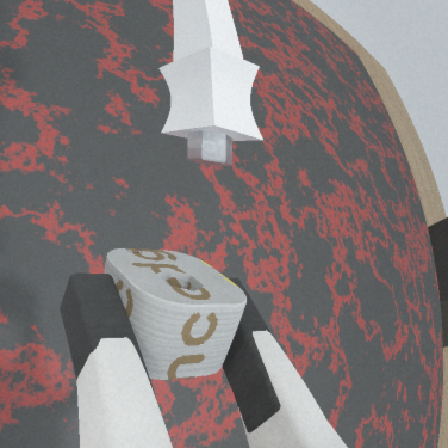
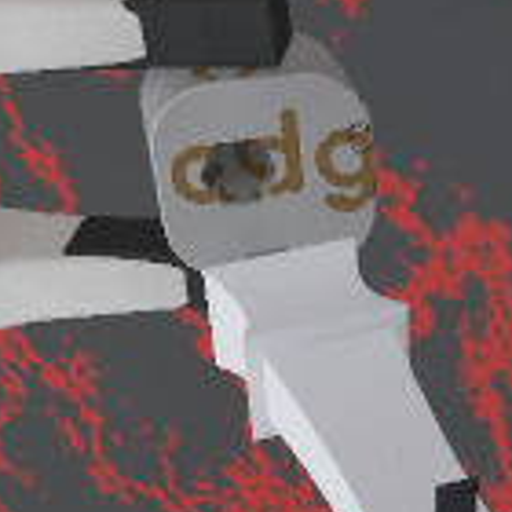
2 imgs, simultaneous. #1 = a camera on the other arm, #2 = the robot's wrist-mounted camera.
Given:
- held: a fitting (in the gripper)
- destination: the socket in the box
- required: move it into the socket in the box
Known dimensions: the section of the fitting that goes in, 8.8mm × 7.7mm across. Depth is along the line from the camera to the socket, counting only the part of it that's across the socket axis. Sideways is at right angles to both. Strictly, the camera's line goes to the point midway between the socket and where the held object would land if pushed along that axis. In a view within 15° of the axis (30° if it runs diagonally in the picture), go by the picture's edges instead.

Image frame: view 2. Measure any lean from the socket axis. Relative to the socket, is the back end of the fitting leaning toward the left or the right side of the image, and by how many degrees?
Toward the right side, 9 degrees

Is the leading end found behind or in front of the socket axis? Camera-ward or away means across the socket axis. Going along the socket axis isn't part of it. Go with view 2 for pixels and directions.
Behind

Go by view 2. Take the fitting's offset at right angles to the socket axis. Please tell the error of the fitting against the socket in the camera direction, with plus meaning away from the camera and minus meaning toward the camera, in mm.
+1.5 mm
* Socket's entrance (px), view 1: (180, 279)
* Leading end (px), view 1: (210, 163)
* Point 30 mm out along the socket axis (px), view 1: (207, 125)
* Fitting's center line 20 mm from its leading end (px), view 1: (206, 59)
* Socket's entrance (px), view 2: (239, 173)
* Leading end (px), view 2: (270, 278)
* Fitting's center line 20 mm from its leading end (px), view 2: (334, 381)
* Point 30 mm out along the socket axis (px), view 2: (279, 298)
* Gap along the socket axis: 23.3 mm
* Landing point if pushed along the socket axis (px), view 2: (240, 184)
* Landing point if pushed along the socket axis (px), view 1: (186, 280)
